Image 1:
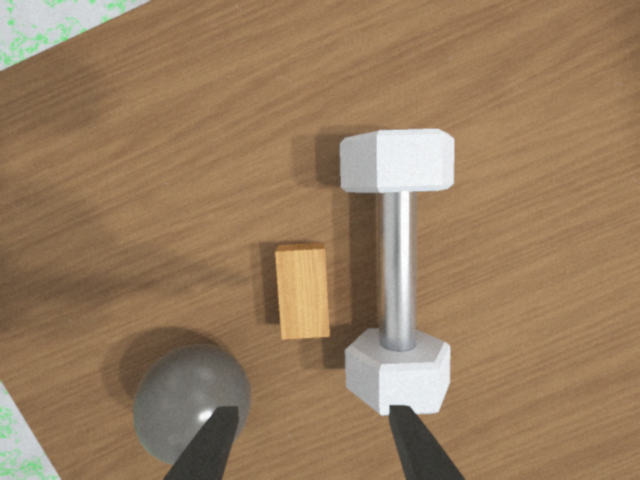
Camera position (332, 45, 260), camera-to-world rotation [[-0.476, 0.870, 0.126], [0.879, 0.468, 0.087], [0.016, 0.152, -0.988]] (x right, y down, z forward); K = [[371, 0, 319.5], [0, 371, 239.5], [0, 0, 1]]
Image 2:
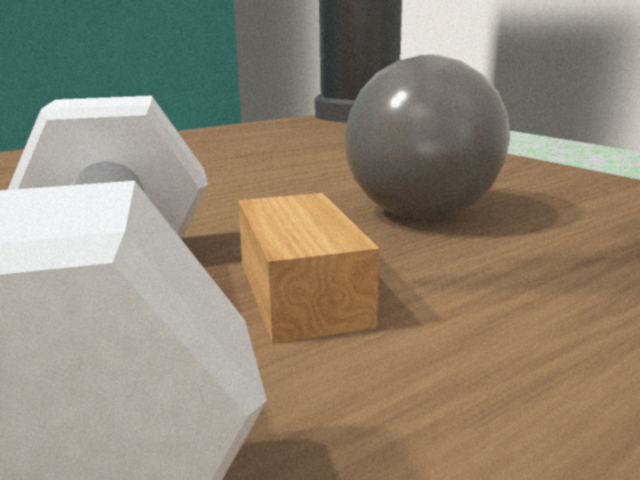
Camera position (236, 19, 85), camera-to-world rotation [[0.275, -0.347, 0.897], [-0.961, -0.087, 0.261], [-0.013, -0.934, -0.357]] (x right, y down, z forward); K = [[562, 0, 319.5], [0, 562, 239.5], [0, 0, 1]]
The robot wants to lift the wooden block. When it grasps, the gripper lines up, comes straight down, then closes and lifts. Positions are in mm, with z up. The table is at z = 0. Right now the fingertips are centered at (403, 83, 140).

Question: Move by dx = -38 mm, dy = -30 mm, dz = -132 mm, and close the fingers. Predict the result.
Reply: The fingers miss it, and close on air.

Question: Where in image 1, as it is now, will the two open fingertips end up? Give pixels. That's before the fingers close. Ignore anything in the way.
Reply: (263, 230) and (340, 231)

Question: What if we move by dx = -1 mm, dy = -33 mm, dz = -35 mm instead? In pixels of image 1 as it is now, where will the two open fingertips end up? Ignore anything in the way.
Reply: (187, 328) and (308, 328)

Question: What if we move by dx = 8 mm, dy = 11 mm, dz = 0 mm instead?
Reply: (257, 443) and (404, 442)

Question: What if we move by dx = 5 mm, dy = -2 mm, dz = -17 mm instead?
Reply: (236, 395) and (368, 394)

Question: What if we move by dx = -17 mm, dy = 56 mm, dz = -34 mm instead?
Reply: (381, 389) and (499, 388)

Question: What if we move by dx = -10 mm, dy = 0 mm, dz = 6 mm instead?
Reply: (248, 399) and (406, 398)
